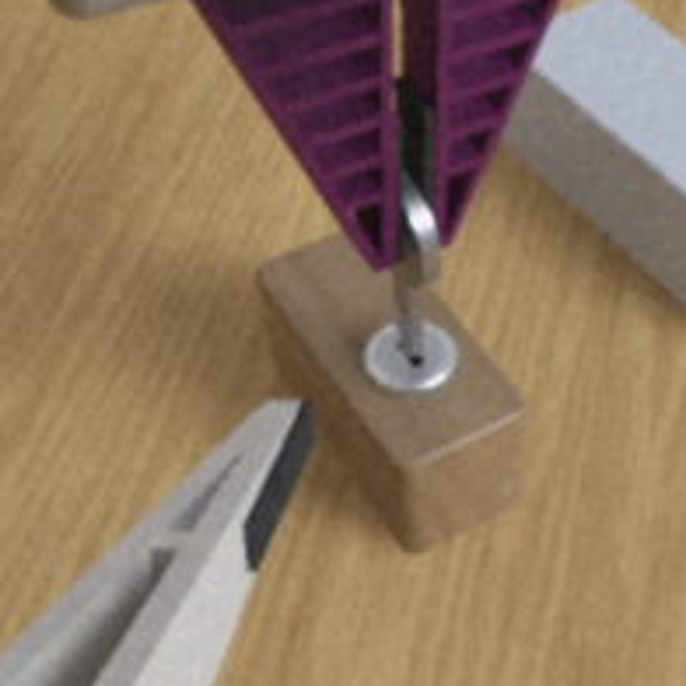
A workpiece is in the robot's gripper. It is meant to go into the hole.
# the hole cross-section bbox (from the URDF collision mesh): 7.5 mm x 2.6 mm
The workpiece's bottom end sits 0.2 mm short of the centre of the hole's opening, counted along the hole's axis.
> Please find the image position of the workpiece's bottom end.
(410, 352)
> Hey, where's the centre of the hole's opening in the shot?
(410, 353)
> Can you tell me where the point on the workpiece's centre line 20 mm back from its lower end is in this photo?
(404, 277)
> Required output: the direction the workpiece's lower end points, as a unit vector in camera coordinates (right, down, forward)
[-0.04, 0.65, 0.76]
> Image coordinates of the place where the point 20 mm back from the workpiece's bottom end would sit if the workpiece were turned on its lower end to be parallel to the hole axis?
(403, 277)
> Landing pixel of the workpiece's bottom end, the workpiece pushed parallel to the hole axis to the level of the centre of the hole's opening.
(410, 352)
